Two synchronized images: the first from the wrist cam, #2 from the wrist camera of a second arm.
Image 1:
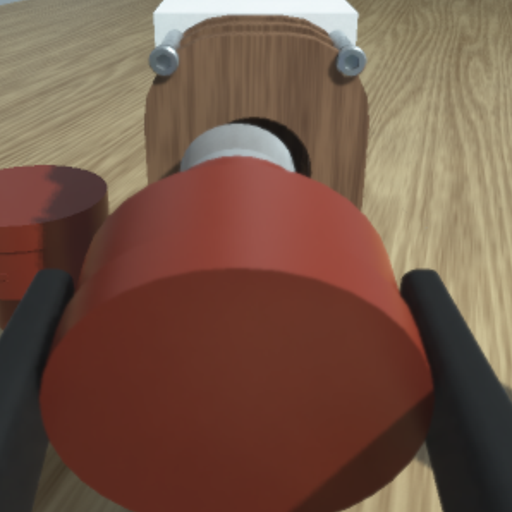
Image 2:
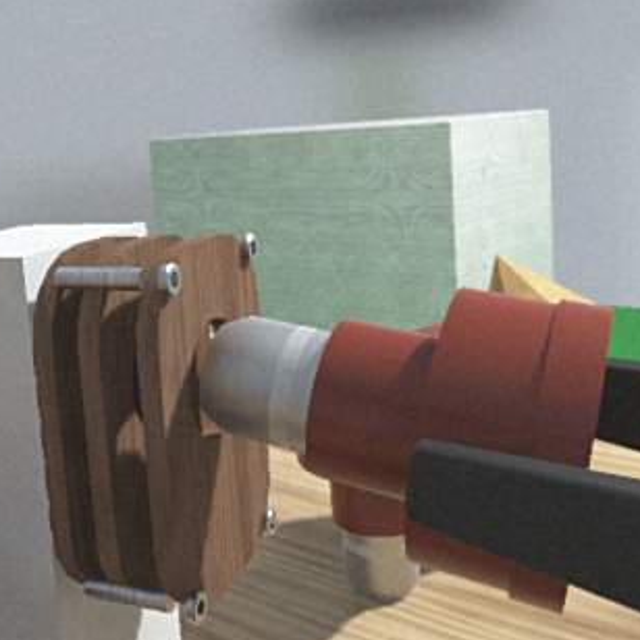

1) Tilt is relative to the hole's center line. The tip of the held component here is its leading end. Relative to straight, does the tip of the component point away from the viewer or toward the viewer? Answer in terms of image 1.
toward
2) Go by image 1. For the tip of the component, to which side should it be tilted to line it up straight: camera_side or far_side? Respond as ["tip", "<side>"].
["tip", "far_side"]
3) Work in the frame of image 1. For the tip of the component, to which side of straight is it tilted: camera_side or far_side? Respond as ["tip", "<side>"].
["tip", "camera_side"]
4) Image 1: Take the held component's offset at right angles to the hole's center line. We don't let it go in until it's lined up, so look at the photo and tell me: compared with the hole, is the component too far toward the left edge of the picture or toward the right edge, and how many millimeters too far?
Toward the left edge, 4.0 mm
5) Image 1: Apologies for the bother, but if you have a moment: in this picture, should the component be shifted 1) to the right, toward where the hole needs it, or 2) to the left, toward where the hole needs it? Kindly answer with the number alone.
1
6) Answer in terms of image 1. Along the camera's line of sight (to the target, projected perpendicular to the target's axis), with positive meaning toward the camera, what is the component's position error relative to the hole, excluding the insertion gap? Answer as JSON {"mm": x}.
{"mm": 3.3}
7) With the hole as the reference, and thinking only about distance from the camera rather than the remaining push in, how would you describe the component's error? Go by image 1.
Closer to the camera than the target
